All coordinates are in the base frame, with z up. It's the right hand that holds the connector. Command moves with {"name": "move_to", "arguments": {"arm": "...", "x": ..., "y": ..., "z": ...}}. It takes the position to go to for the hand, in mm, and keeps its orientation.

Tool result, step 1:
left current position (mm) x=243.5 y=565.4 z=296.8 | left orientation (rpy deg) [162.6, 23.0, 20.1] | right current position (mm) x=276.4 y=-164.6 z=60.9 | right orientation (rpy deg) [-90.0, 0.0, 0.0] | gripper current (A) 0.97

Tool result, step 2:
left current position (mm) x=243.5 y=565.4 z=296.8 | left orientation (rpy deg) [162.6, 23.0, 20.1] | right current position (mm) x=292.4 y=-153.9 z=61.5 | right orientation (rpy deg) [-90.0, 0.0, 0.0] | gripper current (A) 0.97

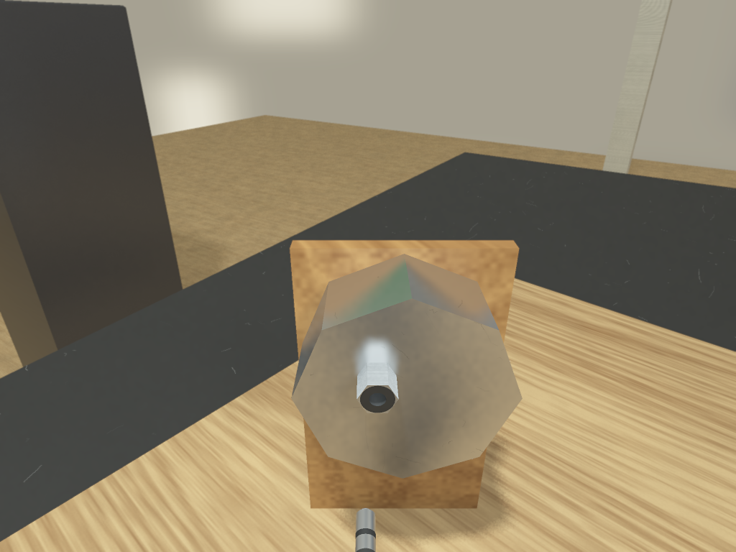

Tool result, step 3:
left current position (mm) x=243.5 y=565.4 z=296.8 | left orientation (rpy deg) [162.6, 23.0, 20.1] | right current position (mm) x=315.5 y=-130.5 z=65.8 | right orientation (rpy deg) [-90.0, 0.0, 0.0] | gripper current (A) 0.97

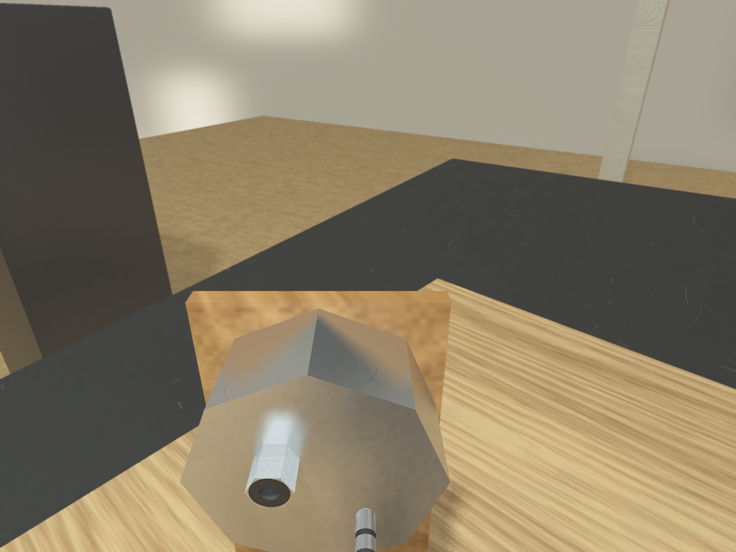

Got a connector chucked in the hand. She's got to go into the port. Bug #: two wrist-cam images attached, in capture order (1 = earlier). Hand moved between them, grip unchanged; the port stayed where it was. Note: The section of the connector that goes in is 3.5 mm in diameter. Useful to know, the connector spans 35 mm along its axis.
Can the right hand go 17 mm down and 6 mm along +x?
{"name": "move_to", "arguments": {"arm": "right", "x": 321.5, "y": -130.5, "z": 48.8}}
